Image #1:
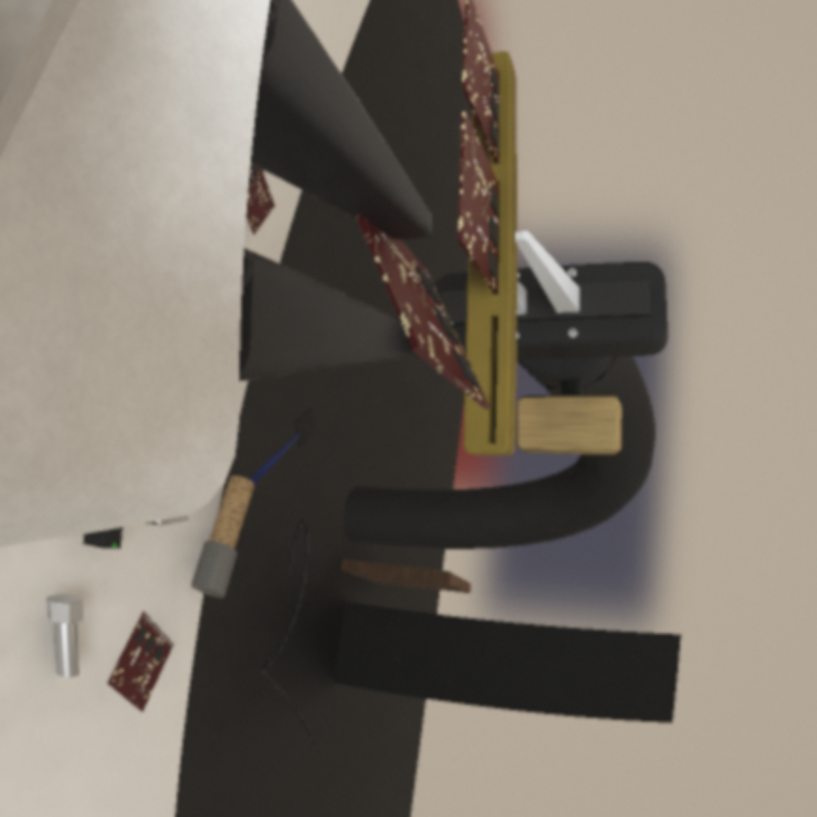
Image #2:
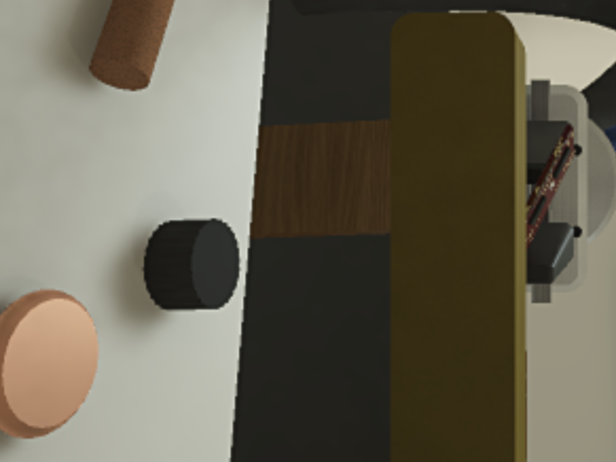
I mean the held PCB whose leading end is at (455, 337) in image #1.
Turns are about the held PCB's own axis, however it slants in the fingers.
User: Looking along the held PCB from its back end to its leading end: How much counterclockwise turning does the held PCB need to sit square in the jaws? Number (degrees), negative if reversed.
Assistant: -26.5
